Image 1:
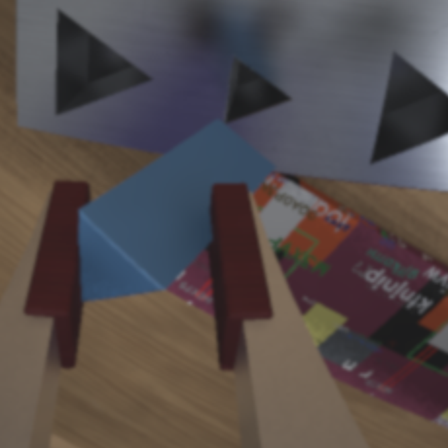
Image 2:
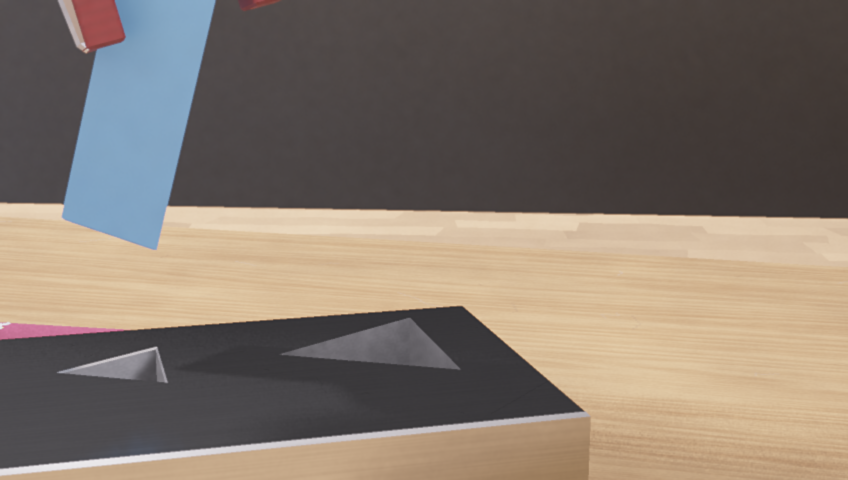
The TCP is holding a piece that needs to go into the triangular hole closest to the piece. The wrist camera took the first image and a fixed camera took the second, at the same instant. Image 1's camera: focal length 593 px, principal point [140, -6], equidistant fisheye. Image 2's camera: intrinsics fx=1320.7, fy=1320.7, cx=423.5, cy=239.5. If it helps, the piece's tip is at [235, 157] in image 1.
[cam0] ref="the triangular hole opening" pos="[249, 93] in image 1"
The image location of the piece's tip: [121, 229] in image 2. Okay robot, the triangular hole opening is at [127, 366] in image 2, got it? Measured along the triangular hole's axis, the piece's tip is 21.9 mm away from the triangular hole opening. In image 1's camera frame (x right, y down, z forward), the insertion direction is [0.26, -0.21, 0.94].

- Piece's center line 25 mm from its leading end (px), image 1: [190, 197]
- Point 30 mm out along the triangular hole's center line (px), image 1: [236, 144]
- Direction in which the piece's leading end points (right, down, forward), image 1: [0.48, -0.06, 0.88]
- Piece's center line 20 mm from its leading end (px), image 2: [146, 116]
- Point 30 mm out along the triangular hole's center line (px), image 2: [118, 190]
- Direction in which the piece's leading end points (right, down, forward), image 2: [-0.27, 0.93, 0.25]
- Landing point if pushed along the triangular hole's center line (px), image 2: [126, 353]
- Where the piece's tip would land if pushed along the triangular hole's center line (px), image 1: [244, 119]
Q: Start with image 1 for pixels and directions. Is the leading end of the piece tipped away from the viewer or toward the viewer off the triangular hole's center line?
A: Away
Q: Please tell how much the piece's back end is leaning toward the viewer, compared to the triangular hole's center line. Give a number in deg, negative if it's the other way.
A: 5.1
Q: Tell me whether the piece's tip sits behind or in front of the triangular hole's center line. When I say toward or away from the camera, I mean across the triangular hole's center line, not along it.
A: Behind
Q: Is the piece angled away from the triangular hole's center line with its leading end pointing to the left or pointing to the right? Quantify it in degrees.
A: Right, 14.6°
